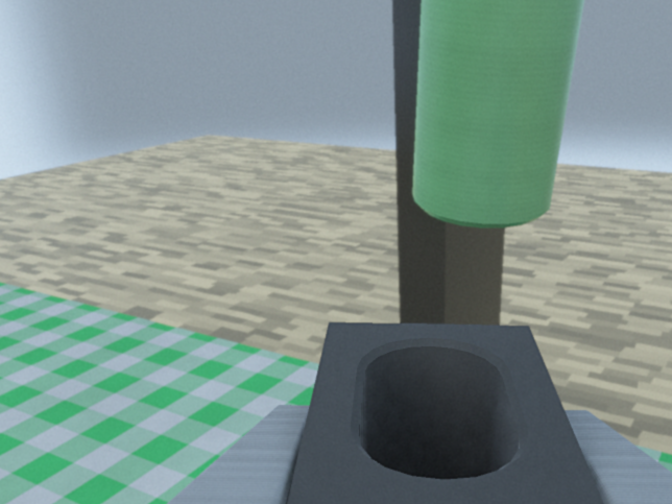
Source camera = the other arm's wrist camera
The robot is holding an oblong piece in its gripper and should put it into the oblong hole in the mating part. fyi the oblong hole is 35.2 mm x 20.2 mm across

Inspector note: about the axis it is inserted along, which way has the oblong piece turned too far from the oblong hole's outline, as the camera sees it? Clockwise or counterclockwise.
clockwise
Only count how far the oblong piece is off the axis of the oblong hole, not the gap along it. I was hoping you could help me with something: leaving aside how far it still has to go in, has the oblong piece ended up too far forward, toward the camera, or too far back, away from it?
back
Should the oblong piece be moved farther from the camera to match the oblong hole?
No
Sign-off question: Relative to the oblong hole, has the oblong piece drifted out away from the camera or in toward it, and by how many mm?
Out away from the camera, 7.0 mm
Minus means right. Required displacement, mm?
3.7 mm
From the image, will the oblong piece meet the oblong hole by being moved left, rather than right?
Yes
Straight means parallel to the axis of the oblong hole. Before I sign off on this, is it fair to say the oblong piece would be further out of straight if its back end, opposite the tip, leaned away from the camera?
No
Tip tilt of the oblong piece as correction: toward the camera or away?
As correction, the tip should be tilted 7° toward the camera.
